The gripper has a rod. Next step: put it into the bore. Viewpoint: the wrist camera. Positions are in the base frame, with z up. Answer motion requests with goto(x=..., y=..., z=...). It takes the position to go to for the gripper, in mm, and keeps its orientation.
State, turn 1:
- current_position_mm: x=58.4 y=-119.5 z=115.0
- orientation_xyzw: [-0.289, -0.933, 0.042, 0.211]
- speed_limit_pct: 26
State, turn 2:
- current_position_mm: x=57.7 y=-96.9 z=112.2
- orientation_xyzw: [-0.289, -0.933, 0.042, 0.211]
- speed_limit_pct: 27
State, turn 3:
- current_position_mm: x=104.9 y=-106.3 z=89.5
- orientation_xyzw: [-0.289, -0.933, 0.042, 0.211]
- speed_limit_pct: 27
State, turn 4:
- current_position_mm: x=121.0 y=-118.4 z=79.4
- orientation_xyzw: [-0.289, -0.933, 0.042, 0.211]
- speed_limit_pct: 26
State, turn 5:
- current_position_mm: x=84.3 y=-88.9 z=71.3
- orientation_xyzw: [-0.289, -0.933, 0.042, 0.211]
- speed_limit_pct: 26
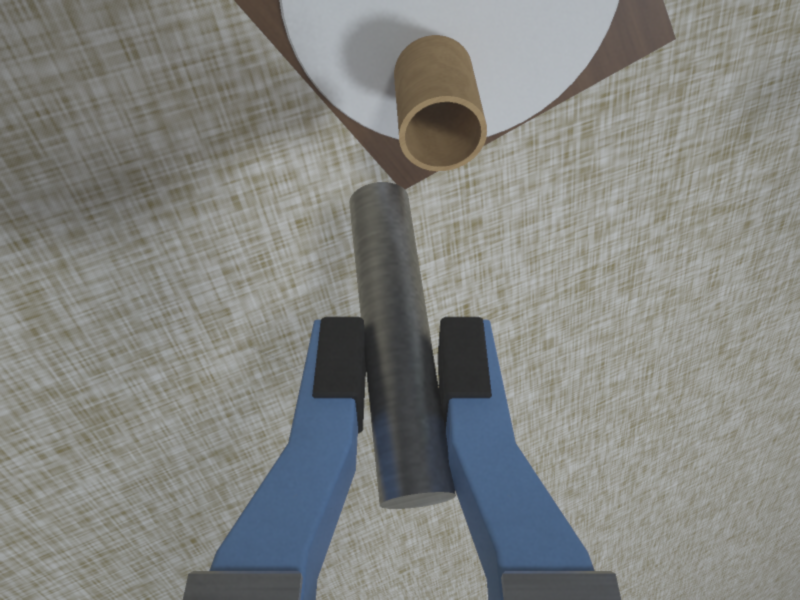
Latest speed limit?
26%
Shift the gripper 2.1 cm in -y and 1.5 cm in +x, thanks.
goto(x=99.3, y=-109.9, z=71.3)
